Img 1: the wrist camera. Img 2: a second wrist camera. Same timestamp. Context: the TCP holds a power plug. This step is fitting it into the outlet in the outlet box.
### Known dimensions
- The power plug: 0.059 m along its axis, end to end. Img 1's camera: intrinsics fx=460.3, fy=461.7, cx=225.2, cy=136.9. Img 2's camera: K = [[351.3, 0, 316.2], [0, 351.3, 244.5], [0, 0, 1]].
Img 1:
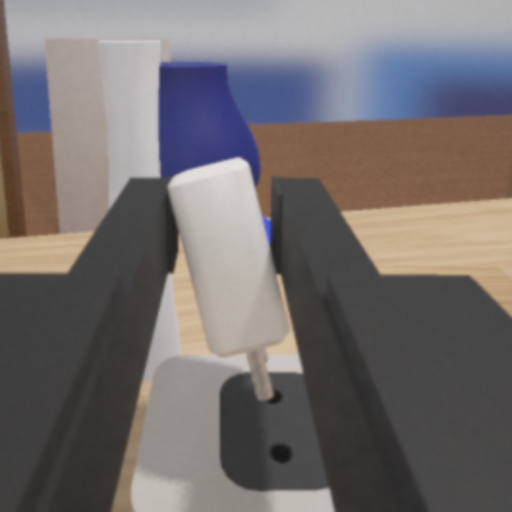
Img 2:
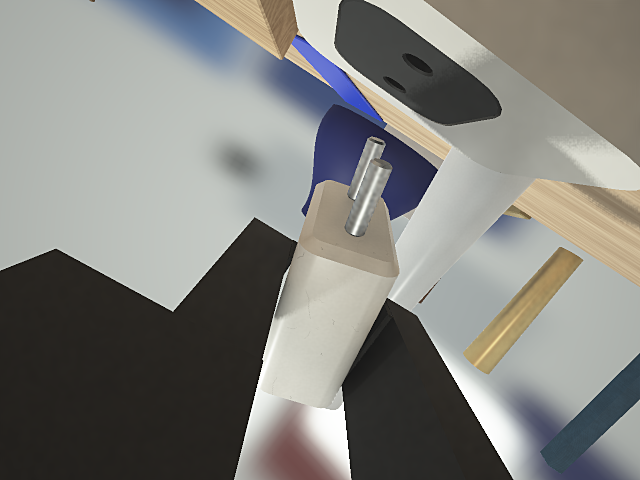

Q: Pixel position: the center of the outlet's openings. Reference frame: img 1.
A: [276, 422]
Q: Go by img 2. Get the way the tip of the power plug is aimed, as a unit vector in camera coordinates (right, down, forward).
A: [0.29, -0.82, -0.49]
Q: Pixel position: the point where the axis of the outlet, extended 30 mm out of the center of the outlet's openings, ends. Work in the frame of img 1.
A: [279, 326]
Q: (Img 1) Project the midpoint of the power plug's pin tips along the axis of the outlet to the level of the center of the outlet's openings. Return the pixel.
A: [262, 420]
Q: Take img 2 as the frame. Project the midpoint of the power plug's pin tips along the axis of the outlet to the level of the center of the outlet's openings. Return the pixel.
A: [420, 88]
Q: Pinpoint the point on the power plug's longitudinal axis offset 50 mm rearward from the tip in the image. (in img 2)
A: [310, 323]
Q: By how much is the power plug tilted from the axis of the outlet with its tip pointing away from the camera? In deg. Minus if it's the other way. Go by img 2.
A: -16
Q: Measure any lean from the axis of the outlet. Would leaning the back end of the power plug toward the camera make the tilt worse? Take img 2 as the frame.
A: No
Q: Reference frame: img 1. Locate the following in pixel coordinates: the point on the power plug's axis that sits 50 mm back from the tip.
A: [218, 199]
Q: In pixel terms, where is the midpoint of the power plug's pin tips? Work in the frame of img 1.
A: [263, 378]
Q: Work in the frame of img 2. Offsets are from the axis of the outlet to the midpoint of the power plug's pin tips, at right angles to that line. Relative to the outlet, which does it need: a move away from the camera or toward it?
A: toward
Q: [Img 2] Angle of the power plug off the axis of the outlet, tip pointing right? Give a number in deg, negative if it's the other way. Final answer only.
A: -13
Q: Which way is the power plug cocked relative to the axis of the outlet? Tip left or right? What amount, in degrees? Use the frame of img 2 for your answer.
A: left, 13°
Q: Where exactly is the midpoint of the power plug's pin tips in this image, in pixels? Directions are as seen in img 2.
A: [379, 149]
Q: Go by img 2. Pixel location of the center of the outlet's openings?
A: [404, 76]
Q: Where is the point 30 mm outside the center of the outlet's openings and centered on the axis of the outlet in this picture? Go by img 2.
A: [321, 205]
